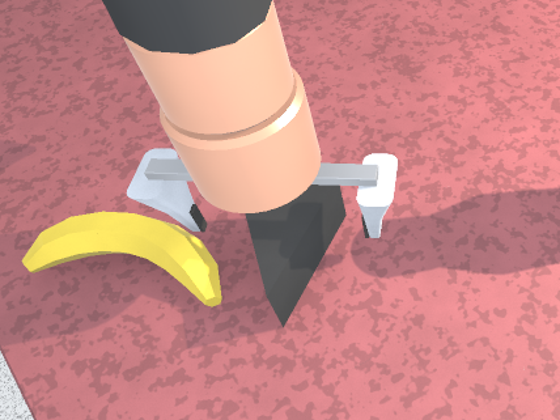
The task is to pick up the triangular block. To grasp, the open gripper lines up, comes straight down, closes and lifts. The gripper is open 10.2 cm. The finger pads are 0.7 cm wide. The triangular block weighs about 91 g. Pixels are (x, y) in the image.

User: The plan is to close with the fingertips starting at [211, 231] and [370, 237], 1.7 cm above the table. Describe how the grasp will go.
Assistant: It's held firmly, and lifts cleanly.
